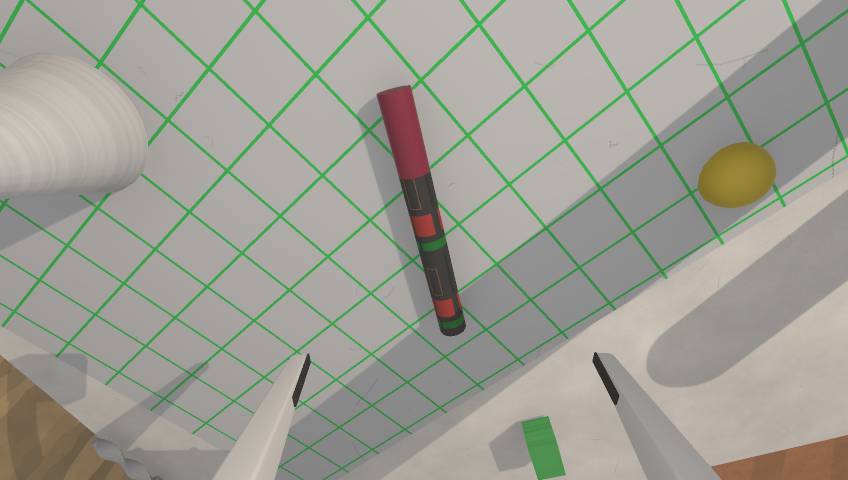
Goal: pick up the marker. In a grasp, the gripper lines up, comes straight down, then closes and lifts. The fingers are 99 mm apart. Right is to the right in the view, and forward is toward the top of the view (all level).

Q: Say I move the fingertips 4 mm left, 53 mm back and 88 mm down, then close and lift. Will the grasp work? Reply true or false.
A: true

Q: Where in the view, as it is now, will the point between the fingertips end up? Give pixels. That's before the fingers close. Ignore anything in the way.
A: (432, 318)

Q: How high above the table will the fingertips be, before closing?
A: 7 mm

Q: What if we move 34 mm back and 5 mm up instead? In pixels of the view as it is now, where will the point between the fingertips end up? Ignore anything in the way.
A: (449, 433)

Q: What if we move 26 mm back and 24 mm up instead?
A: (454, 470)

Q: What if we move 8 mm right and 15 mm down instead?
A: (469, 329)

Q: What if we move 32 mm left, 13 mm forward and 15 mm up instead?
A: (352, 360)

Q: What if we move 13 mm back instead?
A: (450, 383)

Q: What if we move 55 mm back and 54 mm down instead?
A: (441, 362)

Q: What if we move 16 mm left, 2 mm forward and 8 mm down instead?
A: (405, 336)

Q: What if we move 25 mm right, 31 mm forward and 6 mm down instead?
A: (529, 274)
